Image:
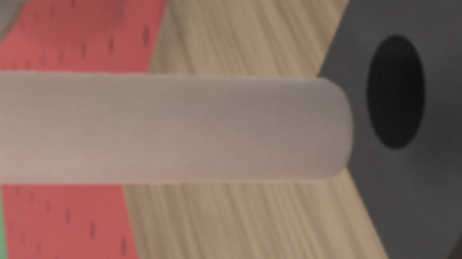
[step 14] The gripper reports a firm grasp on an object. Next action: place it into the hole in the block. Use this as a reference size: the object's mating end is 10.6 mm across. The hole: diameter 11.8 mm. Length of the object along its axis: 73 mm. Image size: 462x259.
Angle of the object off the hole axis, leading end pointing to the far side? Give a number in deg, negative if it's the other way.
0

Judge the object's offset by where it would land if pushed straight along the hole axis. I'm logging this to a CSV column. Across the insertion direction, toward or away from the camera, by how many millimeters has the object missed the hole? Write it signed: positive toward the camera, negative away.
-1.7

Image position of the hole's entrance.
[394, 92]

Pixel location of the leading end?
[330, 130]

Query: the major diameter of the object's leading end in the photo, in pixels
93 px

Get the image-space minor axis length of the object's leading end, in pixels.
42 px

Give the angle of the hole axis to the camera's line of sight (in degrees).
60 deg

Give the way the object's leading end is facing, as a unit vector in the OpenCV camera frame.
[0.97, 0.03, 0.25]

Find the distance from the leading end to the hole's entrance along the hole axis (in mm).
6.3 mm

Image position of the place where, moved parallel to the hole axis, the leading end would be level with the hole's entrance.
[386, 131]

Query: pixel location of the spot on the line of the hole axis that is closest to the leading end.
[338, 90]

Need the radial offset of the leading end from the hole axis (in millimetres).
4.4 mm
